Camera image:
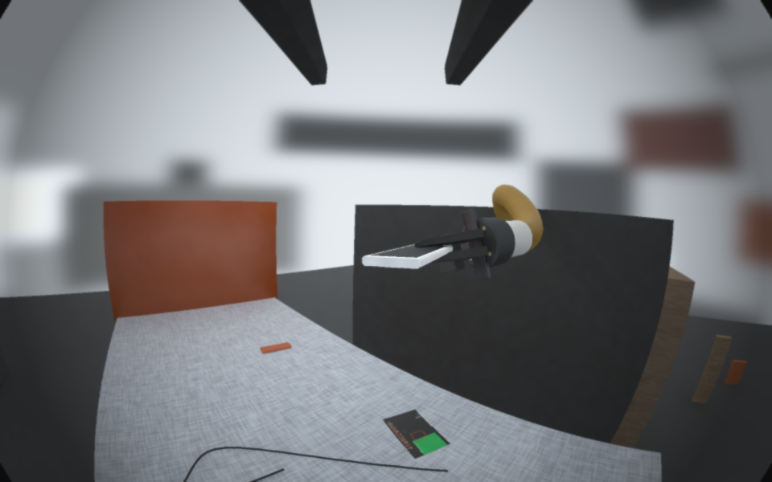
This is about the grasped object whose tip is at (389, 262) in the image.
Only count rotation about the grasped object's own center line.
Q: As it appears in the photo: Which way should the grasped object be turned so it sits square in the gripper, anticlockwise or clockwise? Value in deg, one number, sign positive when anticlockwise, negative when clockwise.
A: +15.0
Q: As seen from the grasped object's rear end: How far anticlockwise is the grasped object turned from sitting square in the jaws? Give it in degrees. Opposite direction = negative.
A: +15.0
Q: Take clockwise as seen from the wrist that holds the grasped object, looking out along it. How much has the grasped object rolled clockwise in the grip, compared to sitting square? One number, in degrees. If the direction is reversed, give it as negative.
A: -15.0
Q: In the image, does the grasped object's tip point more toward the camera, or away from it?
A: toward
